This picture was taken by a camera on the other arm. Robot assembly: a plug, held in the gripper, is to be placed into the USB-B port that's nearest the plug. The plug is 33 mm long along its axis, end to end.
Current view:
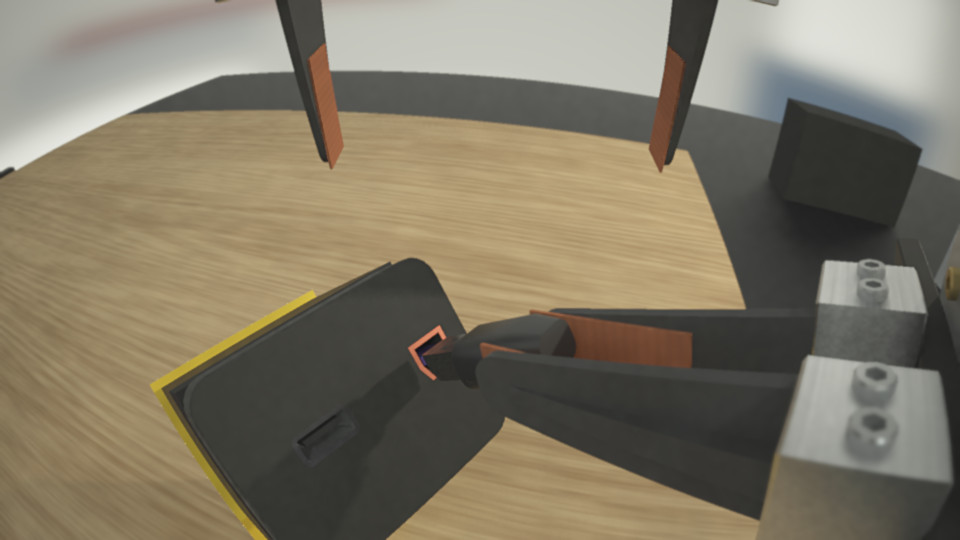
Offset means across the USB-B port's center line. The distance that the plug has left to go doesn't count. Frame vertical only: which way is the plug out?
Toward the bottom

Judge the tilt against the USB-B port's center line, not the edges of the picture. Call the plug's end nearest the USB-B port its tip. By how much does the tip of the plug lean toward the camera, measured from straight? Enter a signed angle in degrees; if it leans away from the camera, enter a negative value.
2°

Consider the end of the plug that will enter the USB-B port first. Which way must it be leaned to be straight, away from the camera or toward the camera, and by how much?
Away from the camera, 2°

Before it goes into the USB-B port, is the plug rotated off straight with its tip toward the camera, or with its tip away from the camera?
It's rotated with its tip toward the camera.

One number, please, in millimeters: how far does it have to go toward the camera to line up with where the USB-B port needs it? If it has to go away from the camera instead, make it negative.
-2 mm
